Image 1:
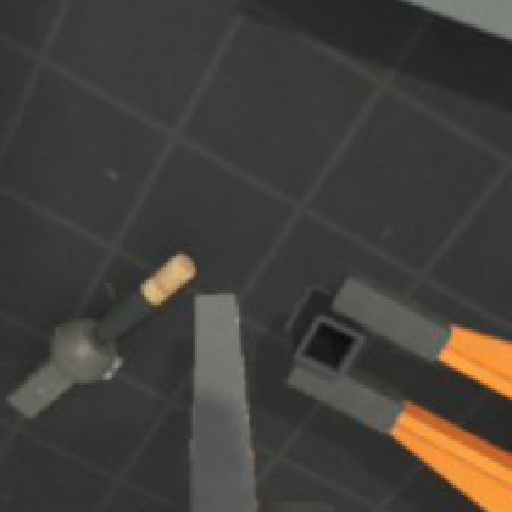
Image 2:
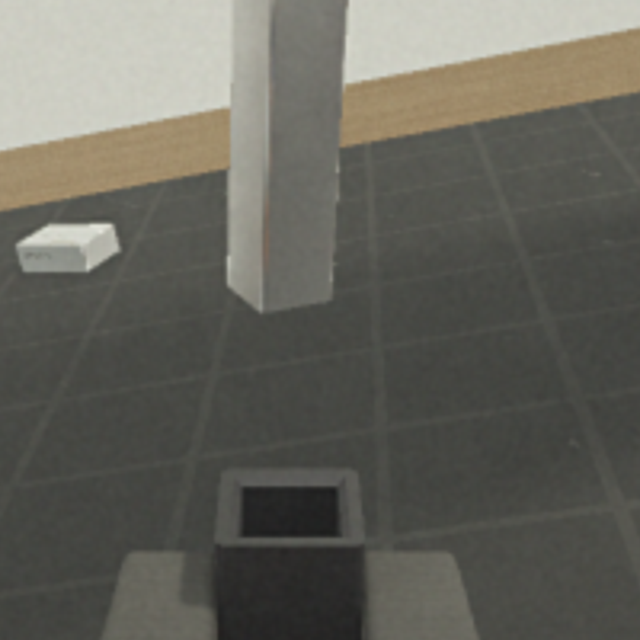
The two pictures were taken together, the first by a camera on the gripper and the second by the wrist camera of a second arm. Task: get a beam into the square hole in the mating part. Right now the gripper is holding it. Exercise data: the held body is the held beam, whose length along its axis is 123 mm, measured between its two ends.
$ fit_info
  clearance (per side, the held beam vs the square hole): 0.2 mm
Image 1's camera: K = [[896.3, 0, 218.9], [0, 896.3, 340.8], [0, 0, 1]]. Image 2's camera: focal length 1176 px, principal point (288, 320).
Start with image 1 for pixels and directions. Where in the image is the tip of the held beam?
(217, 313)

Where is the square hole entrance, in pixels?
(329, 348)

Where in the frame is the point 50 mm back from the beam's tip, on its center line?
(219, 392)

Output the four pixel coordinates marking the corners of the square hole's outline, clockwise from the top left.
(322, 324), (355, 340), (336, 371), (303, 355)

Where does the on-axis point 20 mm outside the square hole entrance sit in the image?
(336, 378)

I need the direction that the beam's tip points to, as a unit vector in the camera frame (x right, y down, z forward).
[-0.01, -0.35, 0.94]

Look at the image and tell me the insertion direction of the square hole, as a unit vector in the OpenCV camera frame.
[0.03, -0.37, 0.93]

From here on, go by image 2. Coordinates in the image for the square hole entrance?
(289, 505)

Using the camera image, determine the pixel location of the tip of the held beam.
(278, 291)

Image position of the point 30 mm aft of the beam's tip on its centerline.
(287, 51)

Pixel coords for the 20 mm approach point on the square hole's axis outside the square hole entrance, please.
(289, 326)

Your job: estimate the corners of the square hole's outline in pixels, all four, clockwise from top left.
(241, 479), (338, 479), (342, 533), (237, 533)

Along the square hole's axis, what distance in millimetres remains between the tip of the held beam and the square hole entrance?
10.5 mm

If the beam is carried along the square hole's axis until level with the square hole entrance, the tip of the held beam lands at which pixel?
(278, 367)

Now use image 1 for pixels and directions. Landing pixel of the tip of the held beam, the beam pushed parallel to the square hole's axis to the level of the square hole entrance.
(218, 299)

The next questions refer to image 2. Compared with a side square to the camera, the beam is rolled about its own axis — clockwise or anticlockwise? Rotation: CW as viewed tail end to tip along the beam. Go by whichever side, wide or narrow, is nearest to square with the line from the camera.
Anticlockwise

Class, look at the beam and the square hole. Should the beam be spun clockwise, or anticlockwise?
clockwise

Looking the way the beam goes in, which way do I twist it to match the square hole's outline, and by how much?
Clockwise, 28°

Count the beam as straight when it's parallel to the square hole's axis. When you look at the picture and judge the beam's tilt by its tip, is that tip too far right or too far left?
The tip is too far left.

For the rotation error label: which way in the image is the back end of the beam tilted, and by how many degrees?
Right, 2°

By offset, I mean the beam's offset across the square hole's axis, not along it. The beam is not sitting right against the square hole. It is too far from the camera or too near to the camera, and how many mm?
Too far from the camera, by 33.1 mm.

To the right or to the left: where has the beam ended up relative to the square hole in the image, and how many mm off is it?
To the left, 1.2 mm

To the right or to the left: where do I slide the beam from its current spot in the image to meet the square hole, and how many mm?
To the right, 1.2 mm
